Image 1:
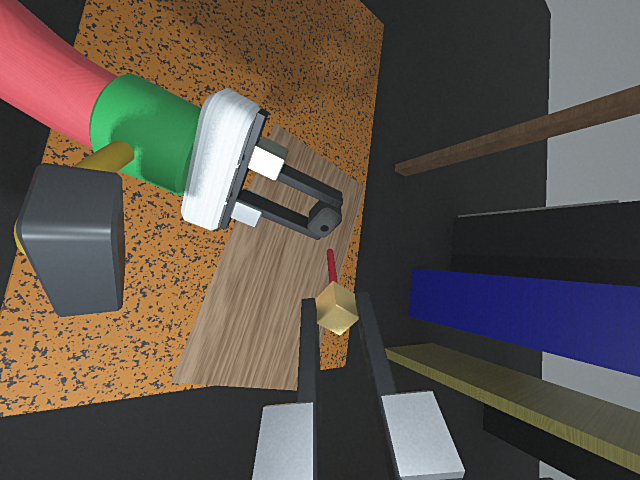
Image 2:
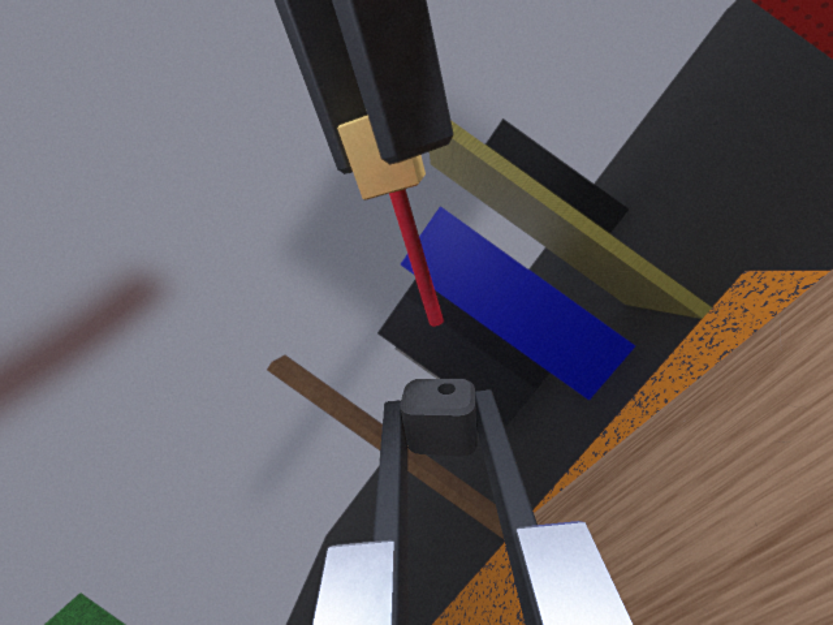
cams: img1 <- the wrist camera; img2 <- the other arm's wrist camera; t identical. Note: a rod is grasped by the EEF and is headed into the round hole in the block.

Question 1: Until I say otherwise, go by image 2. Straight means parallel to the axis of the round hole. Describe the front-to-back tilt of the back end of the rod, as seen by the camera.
Leaning toward the camera
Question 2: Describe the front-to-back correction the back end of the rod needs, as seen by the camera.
Leaning away from the camera
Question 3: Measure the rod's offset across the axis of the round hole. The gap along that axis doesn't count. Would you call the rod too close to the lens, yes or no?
No
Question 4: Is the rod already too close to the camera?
No
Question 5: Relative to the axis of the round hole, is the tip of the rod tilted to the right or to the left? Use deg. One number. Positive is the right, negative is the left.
9
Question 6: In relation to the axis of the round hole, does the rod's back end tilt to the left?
Yes
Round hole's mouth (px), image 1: (324, 228)
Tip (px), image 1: (329, 251)
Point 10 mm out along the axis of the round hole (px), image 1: (324, 235)
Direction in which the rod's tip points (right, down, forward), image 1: [-0.03, -0.50, 0.87]
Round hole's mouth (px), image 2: (446, 388)
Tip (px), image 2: (436, 321)
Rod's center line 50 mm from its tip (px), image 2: (395, 185)
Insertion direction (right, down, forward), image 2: [0.12, 0.88, 0.45]
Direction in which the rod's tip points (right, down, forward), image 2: [0.28, 0.84, 0.47]
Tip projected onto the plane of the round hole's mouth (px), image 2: (442, 381)
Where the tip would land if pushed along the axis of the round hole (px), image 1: (329, 229)
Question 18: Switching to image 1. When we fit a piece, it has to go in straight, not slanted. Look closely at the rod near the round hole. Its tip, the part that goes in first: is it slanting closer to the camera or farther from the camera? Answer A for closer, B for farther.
B
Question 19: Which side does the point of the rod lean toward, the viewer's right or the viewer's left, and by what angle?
The viewer's left, 3°
